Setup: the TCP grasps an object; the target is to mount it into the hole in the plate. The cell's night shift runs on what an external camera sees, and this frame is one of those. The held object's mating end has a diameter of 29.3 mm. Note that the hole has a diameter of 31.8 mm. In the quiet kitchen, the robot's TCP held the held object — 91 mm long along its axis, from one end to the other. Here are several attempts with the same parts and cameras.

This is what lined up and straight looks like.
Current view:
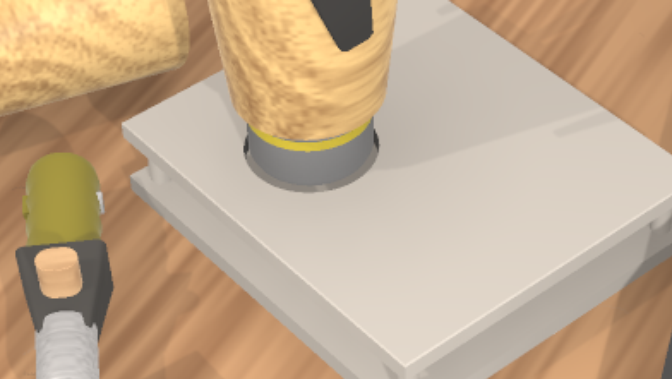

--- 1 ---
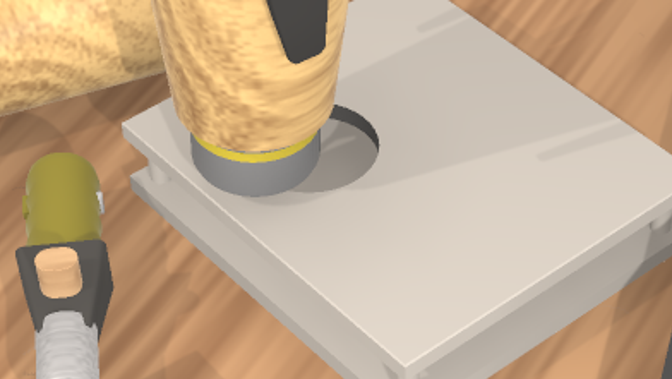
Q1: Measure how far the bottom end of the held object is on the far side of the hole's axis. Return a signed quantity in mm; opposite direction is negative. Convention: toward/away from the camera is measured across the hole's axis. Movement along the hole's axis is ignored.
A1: -7.9

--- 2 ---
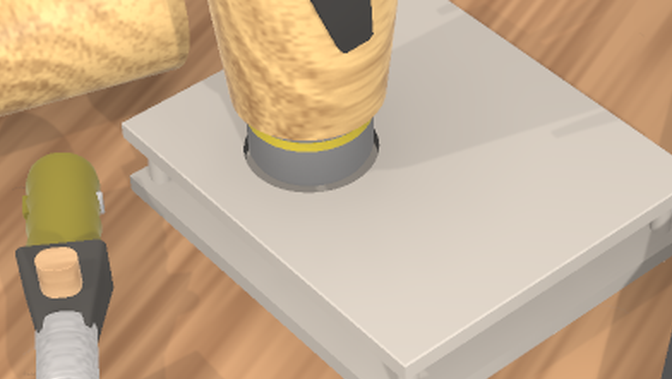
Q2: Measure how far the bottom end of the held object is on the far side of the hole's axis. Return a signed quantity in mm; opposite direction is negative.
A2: 0.1

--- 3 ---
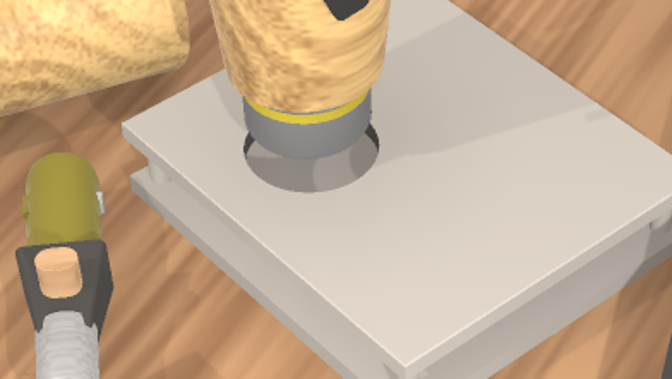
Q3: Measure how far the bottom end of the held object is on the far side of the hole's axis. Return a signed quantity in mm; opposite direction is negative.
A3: 0.9

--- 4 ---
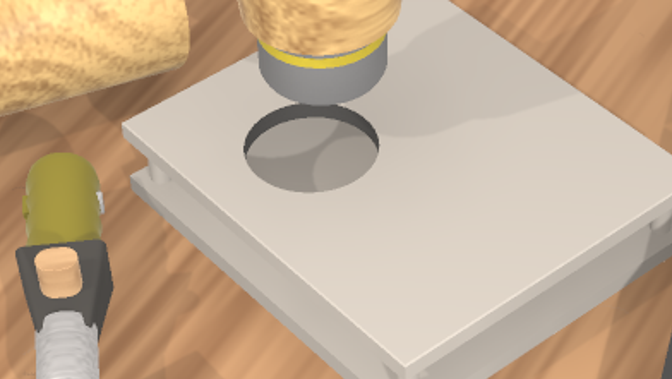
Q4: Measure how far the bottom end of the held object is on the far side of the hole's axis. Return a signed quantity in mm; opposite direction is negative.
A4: 5.8

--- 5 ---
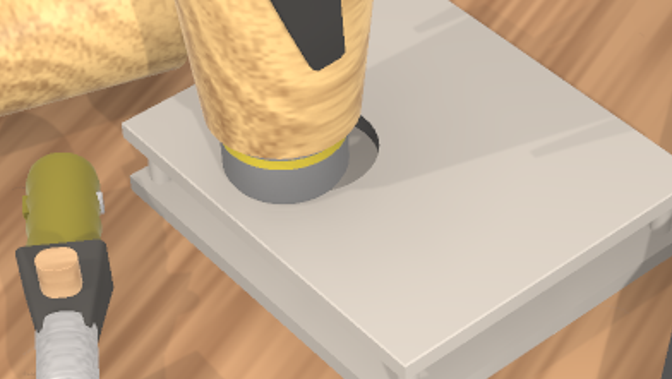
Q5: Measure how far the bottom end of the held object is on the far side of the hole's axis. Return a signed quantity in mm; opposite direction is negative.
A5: -6.2

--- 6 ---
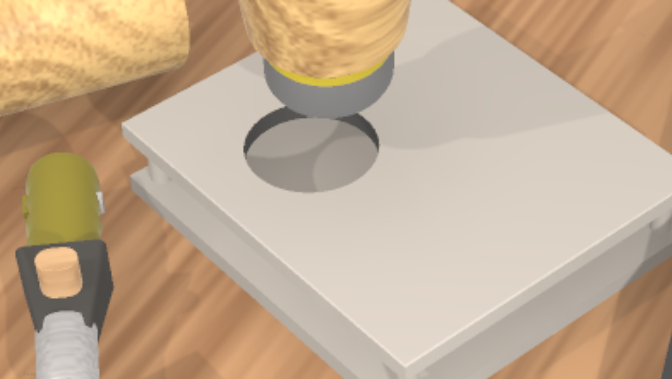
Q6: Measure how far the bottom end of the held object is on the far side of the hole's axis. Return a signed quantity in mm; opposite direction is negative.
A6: 2.2
